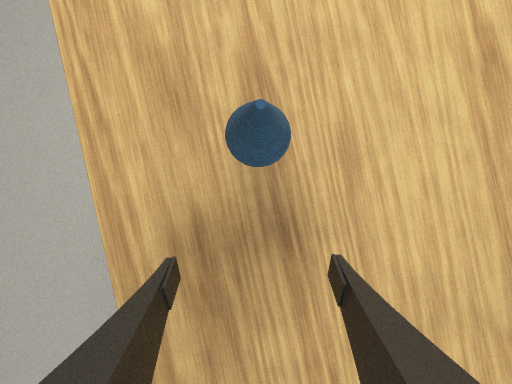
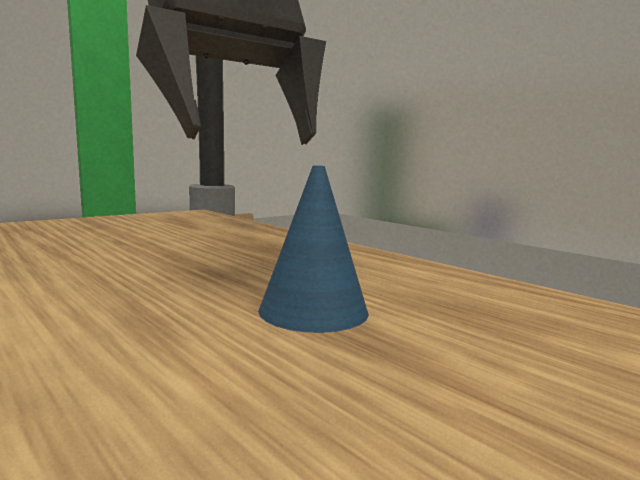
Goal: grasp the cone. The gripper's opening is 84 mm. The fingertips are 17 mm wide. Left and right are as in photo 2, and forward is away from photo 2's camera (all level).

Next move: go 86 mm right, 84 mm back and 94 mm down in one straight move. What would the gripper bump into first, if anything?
The cone
